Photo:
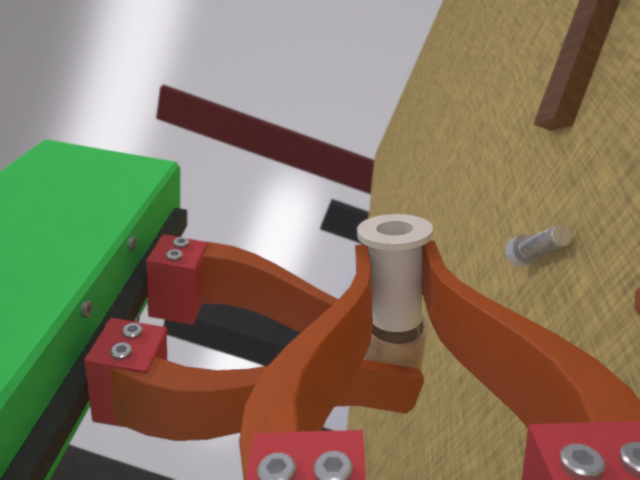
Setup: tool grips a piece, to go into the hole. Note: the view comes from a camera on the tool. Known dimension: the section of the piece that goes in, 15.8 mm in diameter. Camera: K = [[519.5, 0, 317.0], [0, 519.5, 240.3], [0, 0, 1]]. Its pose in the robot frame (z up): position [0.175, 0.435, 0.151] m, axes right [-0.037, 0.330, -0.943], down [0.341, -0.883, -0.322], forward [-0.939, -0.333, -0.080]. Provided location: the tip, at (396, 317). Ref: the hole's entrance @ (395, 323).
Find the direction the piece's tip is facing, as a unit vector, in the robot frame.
[-0.08, -0.91, -0.40]
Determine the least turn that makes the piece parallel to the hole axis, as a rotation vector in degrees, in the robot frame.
[-4, 4, -8]
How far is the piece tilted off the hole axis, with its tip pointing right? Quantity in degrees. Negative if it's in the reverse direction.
5
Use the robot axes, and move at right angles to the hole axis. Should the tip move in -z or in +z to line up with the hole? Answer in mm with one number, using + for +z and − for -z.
0
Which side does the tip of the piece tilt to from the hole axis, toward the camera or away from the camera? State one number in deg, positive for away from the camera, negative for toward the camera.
-8
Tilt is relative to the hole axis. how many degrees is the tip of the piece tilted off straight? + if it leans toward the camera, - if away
+8°
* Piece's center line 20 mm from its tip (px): (395, 259)
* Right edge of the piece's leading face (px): (422, 318)
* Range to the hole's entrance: 16.6 cm
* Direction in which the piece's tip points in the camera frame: [0.08, 0.91, 0.41]
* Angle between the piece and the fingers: 90°
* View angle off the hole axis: 48°
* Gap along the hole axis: 3 mm
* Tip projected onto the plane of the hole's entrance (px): (395, 323)
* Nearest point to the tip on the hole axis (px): (395, 317)
